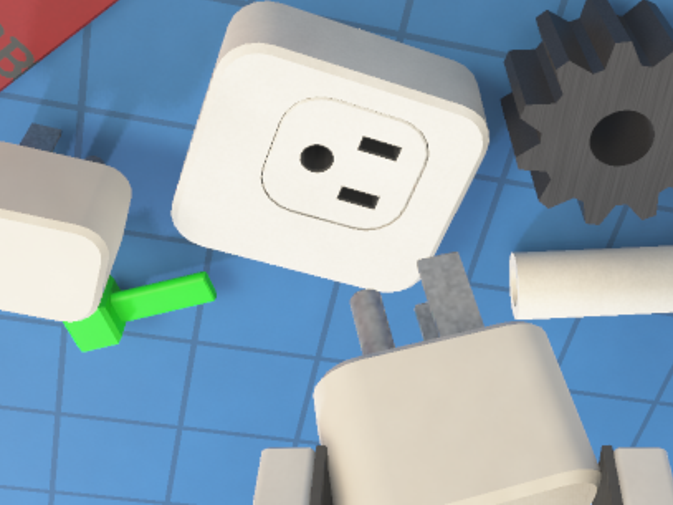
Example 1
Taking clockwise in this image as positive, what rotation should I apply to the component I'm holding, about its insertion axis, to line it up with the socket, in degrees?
+23°

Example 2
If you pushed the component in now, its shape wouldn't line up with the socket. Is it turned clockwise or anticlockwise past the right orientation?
It's turned anticlockwise past it.

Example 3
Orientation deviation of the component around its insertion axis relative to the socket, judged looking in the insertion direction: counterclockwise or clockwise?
counterclockwise

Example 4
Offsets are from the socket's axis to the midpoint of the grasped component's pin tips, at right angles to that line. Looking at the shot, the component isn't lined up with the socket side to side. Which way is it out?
Right

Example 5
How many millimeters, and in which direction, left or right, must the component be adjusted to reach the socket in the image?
9.5 mm, left

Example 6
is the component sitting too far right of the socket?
yes

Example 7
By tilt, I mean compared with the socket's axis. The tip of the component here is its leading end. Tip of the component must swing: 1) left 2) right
2

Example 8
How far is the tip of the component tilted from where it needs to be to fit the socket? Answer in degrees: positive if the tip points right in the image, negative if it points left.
-12°

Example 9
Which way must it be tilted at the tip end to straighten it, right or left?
right

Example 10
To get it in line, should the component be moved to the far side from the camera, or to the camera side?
To the far side from the camera, 10.0 mm.

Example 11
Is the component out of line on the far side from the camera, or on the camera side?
On the camera side, 10.0 mm.

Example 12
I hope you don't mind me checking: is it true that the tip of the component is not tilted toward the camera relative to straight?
No

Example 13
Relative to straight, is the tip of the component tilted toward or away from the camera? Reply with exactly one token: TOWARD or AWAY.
TOWARD
